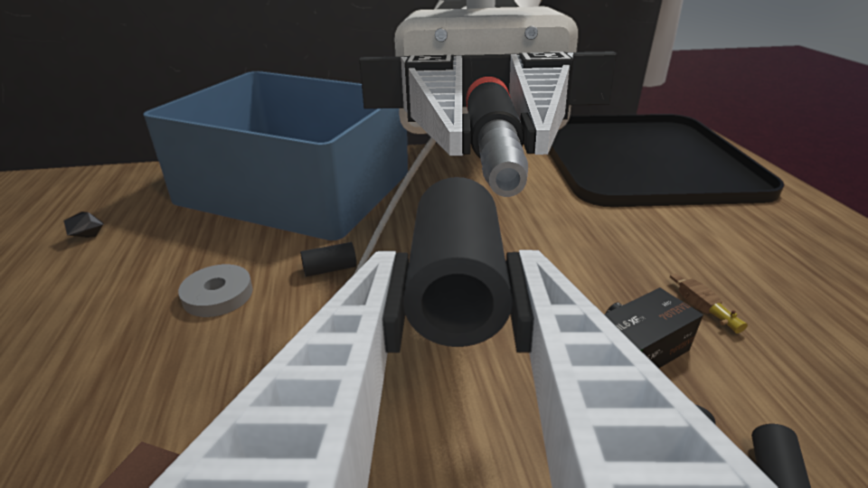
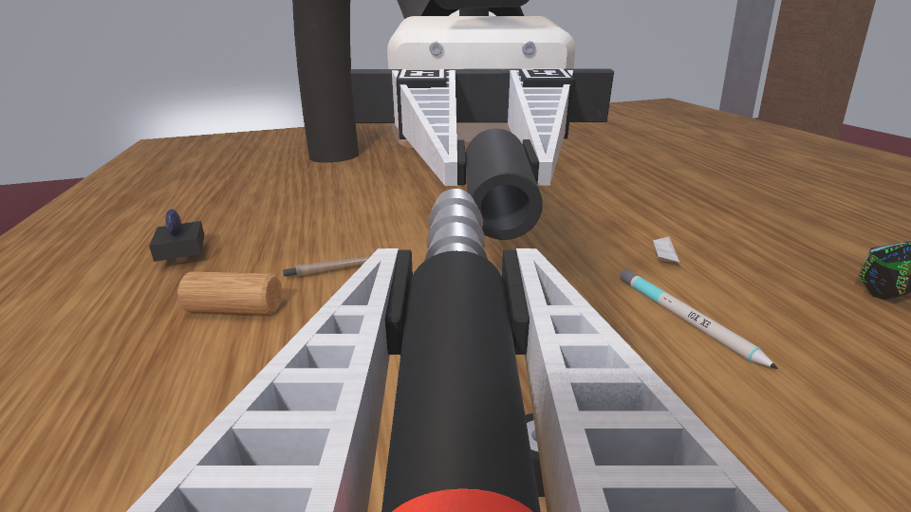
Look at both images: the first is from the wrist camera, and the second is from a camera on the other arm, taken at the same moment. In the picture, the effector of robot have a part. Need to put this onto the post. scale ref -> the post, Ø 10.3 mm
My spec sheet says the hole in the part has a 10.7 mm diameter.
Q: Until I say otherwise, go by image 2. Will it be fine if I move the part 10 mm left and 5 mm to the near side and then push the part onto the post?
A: Yes. It's already straight, so go ahead.
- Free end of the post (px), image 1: [508, 179]
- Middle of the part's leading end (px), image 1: [456, 214]
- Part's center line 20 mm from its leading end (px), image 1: [457, 264]
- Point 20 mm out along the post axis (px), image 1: [518, 220]
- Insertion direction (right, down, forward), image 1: [0.03, -0.48, 0.88]
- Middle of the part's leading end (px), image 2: [505, 207]
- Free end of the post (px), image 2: [455, 207]
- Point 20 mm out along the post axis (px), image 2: [454, 170]
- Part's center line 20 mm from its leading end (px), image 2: [498, 173]
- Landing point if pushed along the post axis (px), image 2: [509, 225]
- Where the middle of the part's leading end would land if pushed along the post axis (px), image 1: [456, 197]
